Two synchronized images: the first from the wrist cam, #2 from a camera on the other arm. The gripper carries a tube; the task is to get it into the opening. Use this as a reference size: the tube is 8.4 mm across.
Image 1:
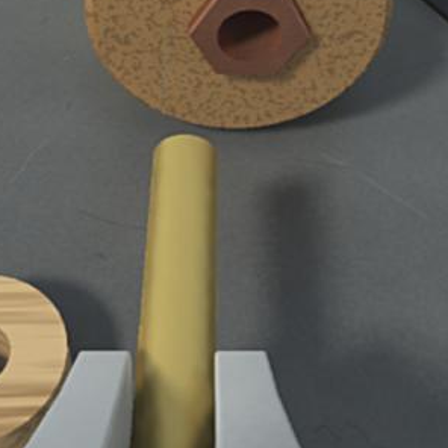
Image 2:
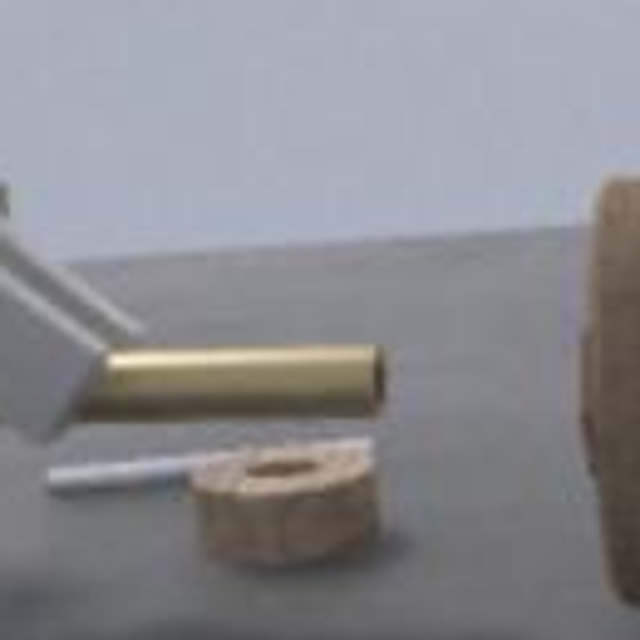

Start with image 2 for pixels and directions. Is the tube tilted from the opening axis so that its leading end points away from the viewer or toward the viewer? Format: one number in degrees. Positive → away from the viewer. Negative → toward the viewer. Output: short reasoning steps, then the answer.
Leading end at (379, 382)
30 mm back along its center line: (133, 388)
If it were straight, that would be at (133, 391)
The difference has a component of 0.6 px away from the viewer
At about 2.78 px/mm, that's 0.6 / 2.78 = 0.2 mm
Its rear end leans asin(0.2 / 30) = 0° that way
Answer: 0
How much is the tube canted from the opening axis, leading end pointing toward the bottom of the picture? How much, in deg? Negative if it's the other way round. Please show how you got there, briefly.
Leading end at (379, 382)
30 mm back along its center line: (133, 388)
If it were straight, that would be at (133, 391)
The difference has a component of 3.4 px toward the top of the picture
At about 8.42 px/mm, that's 3.4 / 8.42 = 0.4 mm
Its rear end leans asin(0.4 / 30) = 1° that way, so its leading end points toward the bottom of the picture
Answer: 1
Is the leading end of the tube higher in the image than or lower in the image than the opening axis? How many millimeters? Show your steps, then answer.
Leading end at (379, 382), opening at (588, 395)
Gap along the axis ≈ 25.3 mm
Pushed straight in, it lands at (596, 373)
Its miss has a component of 21.1 px toward the top of the picture
Scale that way ≈ 8.96 px/mm
Offset = 21.1 / 8.96 = 2.4 mm
Answer: higher, 2.4 mm
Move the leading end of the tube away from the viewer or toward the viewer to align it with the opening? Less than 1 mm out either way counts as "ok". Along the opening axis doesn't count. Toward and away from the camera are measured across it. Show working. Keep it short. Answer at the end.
Image 2: leading end at (379, 382), opening at (588, 395)
Image 1: leading end at (185, 157), opening at (249, 36)
Let g be the gap along the axis, d the offset away from image 2's camera, and s the offset downward in image 2
s ≈ -2.4 mm
In image 2 it looks 24.2 mm out along the axis: 0.99 g - 0.11 d = 24.2
In image 1 it looks -9.0 mm across the axis (right is positive): -0.99 d + 0.1 s = -9.0
Solving: g = 25.4 mm, d = 8.8 mm
Answer: toward
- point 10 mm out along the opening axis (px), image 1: (251, 81)
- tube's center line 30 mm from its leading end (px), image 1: (176, 369)
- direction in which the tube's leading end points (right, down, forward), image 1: [0.01, -0.76, 0.65]
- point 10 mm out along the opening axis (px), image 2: (498, 398)
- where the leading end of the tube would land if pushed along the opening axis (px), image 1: (189, 32)
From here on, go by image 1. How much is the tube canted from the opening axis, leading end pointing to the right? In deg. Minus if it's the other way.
1
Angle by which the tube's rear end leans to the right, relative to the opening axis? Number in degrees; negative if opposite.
-1
